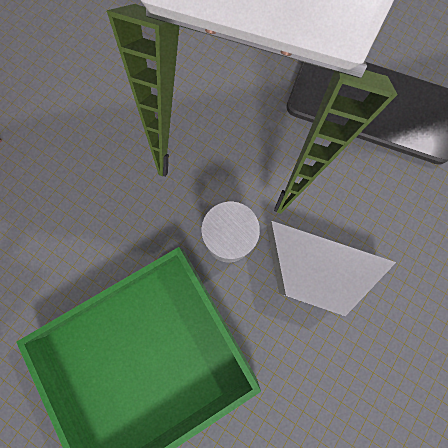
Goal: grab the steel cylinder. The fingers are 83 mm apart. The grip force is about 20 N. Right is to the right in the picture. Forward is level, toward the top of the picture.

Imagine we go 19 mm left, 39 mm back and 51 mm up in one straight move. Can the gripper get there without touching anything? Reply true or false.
true
